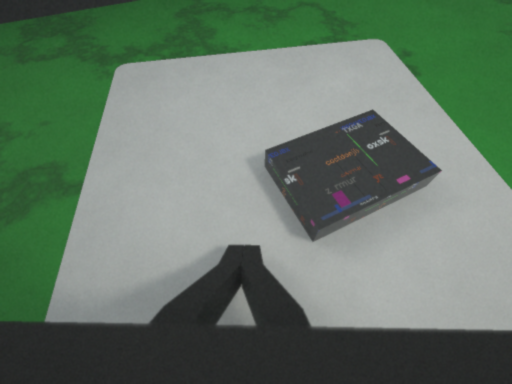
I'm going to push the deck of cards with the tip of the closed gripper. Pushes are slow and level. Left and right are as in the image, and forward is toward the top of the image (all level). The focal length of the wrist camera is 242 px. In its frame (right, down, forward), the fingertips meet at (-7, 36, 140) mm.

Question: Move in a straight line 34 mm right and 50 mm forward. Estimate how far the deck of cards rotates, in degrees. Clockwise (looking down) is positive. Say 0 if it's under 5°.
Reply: 11

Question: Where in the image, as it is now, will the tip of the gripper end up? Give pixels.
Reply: (295, 183)

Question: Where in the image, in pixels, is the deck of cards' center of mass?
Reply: (346, 168)

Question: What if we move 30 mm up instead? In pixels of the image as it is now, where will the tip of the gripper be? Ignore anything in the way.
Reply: (240, 234)
